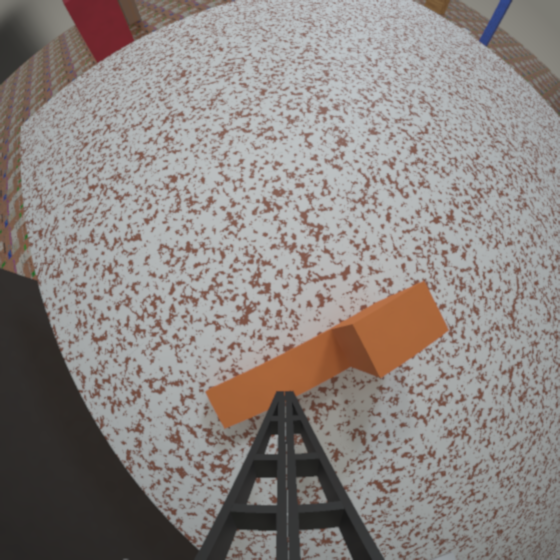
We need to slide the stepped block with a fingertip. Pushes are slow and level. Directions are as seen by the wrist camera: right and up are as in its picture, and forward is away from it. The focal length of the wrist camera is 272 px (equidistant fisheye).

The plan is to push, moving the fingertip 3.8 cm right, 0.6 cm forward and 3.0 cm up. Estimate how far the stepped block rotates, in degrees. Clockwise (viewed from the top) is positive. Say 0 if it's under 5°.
0

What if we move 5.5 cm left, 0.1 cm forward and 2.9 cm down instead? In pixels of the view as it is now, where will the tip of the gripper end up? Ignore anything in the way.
[190, 435]

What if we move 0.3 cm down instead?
[284, 401]
